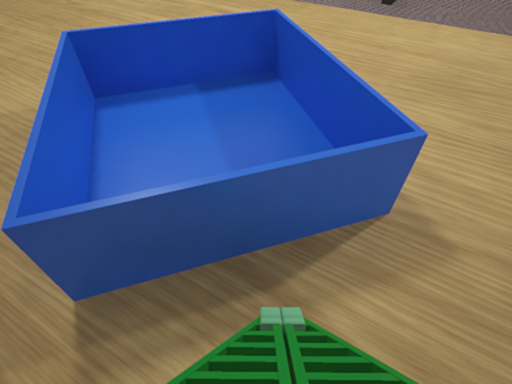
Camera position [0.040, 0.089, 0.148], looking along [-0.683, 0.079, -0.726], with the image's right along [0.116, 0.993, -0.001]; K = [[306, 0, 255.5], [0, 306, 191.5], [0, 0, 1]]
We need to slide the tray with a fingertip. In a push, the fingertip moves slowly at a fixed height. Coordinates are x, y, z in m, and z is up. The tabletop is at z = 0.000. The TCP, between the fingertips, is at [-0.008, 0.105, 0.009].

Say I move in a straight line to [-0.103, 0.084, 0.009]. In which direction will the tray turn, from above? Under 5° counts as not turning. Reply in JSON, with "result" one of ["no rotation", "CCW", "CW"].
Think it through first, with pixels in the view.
The push goes from [280, 327] to [222, 180].
In the view, it goes mostly up.
The center of mass is at [207, 123]. Projected to the push's height, it's at [209, 135].
The push's line passes through the center of mass.
Pushing up, through the center of mass, slides it with almost no turn.
Answer: {"result": "no rotation"}

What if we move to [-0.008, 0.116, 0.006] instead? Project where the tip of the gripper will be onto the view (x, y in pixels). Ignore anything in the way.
[303, 327]

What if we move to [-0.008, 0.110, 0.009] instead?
[291, 325]

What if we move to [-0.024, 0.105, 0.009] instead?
[274, 291]
